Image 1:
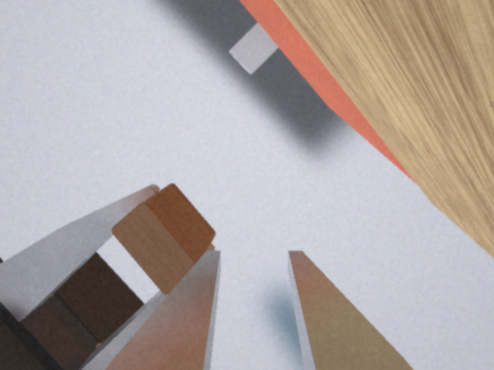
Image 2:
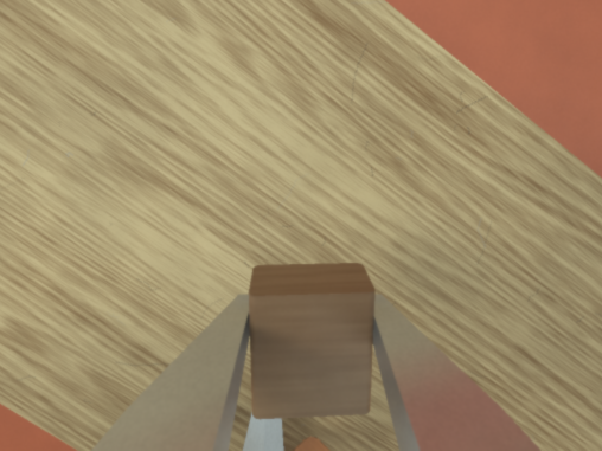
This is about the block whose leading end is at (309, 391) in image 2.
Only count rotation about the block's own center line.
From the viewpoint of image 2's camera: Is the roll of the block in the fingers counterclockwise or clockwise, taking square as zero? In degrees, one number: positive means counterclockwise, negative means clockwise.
3.0

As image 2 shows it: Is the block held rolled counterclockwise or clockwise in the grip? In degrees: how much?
3.0 deg counterclockwise

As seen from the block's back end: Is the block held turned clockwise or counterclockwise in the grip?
Counterclockwise
